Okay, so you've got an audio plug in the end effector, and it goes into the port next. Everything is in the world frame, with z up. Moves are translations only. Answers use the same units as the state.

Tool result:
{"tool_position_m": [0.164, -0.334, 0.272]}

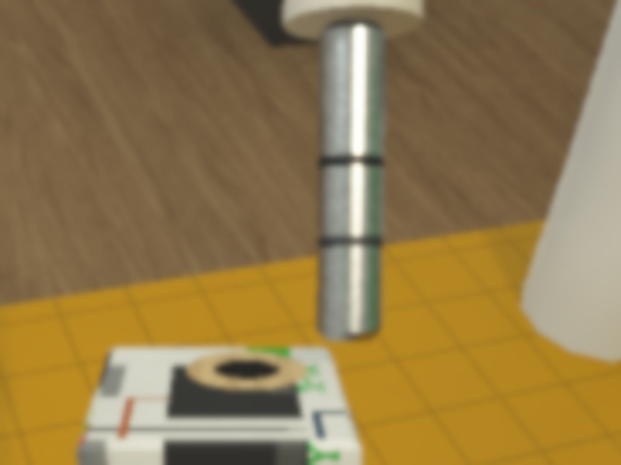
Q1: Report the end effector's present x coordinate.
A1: 0.164
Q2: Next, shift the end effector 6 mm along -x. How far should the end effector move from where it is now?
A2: [-0.006, 0.000, 0.000]
